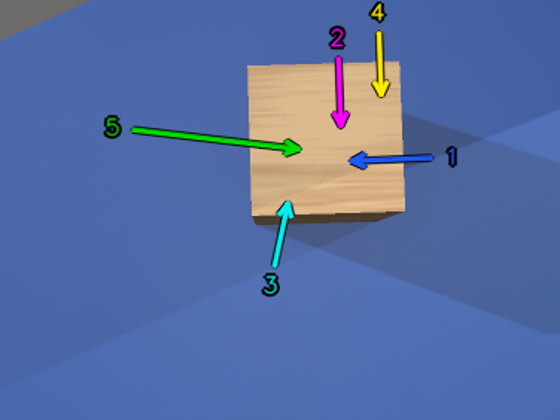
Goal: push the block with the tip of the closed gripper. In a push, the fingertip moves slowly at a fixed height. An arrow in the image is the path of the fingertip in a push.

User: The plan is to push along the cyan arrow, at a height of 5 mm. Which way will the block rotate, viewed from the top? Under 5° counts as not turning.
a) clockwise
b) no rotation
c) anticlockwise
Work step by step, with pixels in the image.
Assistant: The push goes from (274, 265) to (287, 203).
In the image, it goes mostly up.
The center of mass is at (319, 152). Projected to the push's height, it's at (315, 162).
The push's line passes left of the center of mass.
Pushing up, left of the center of mass, turns it clockwise.
Answer: a
